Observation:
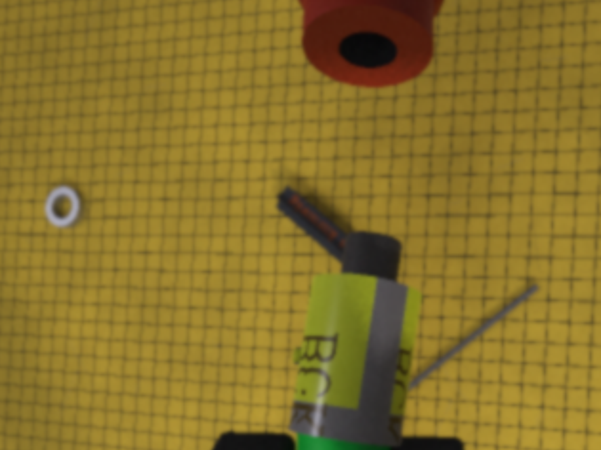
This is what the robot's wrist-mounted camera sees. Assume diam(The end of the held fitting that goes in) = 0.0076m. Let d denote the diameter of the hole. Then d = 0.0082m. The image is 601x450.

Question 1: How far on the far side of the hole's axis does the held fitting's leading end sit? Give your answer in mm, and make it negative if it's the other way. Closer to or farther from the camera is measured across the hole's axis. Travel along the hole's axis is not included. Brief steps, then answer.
Tip at (374, 240), hole at (368, 50)
Gap along the axis ≈ 27.0 mm
Pushed straight in, it lands at (380, 50)
Its miss has a component of 1.5 px towards the camera
Scale that way ≈ 4.51 px/mm
Offset = 1.5 / 4.51 = 0.3 mm
=> -0.3
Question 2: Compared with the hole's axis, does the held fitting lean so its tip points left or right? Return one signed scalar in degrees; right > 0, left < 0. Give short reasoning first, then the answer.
Tip at (374, 240)
20 mm back along its center line: (351, 390)
If it were straight, that would be at (370, 391)
The difference has a component of 18.3 px left
At about 7.83 px/mm, that's 18.3 / 7.83 = 2.3 mm
Its tail end leans asin(2.3 / 20) = 7° that way, so its tip points right
=> 7
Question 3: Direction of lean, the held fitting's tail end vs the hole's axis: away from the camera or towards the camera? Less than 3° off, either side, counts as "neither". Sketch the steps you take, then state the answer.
If it were straight, the held fitting would be seen about 73° from end-on
It's seen about 74° from end-on
Its tail end leans 74 - 73 = 1° away from the camera, so its tip points towards the camera
=> neither
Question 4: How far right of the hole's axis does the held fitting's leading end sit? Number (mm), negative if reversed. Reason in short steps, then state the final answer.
Tip at (374, 240), hole at (368, 50)
Gap along the axis ≈ 27.0 mm
Pushed straight in, it lands at (380, 50)
Its miss has a component of 12.0 px right
Scale that way ≈ 7.28 px/mm
Offset = 12.0 / 7.28 = 1.6 mm
=> 1.6
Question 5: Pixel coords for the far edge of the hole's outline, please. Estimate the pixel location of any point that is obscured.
(367, 68)
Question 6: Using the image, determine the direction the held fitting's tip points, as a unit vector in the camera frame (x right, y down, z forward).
[0.14, -0.98, 0.11]
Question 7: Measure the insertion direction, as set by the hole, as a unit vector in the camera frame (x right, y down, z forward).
[0.02, -0.99, 0.12]
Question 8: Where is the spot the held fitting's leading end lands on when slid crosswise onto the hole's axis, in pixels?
(362, 240)
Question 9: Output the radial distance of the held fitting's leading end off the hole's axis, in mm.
1.7 mm
